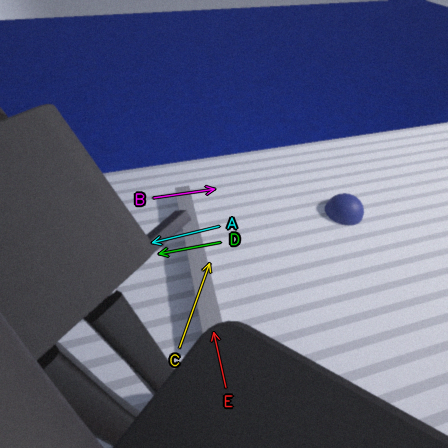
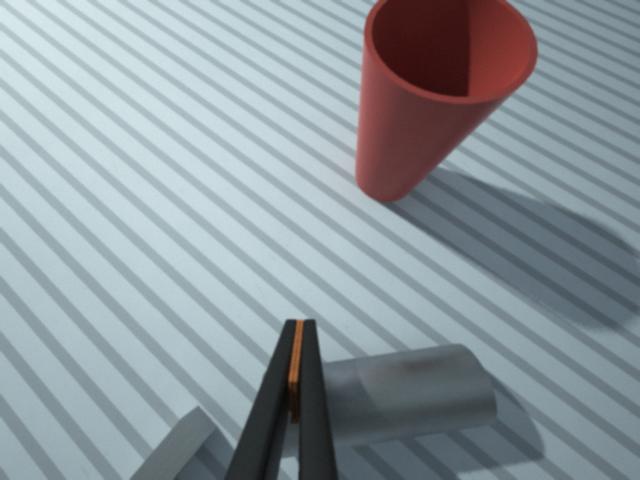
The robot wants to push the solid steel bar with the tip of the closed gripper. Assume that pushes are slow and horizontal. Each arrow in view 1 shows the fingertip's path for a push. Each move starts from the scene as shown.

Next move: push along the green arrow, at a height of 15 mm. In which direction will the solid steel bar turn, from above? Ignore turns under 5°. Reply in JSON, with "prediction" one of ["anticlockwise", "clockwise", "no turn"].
{"prediction": "anticlockwise"}

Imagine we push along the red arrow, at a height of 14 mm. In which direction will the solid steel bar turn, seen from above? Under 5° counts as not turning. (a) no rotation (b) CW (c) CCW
a
